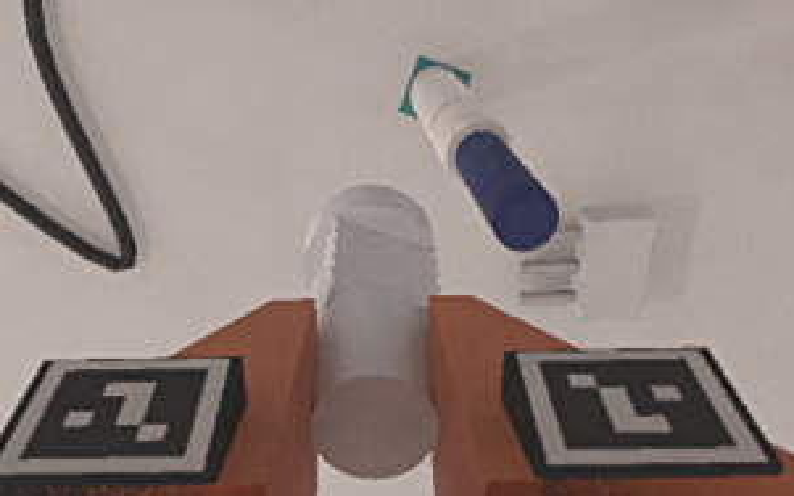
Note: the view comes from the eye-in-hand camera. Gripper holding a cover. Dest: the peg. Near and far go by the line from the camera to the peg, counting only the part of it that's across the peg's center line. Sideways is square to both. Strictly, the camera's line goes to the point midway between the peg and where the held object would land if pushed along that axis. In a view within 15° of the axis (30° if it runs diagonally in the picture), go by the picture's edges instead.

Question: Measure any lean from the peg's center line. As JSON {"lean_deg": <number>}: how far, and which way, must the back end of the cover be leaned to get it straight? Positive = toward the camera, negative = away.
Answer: {"lean_deg": 4}

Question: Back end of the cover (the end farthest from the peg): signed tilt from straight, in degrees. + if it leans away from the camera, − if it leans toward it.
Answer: 4°

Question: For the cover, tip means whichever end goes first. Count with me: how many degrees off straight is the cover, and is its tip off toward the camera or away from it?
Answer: 4 degrees, toward the camera.

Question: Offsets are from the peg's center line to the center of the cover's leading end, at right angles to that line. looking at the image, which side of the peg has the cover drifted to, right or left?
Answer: left

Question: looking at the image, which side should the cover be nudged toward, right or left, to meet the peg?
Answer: right

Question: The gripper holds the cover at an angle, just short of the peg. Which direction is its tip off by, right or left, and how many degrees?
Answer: Right, 5 degrees

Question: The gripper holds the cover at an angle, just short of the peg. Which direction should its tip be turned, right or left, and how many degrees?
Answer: Left, 5 degrees
